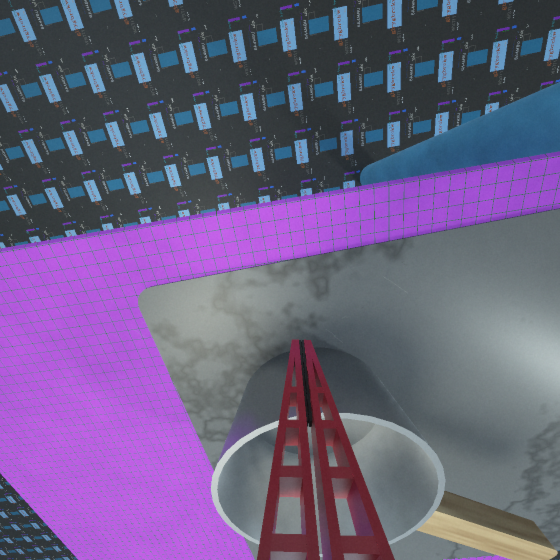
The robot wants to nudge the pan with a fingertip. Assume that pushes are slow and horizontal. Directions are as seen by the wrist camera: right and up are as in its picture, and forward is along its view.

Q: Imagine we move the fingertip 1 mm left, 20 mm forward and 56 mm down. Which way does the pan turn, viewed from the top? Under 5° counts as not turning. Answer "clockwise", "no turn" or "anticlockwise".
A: anticlockwise
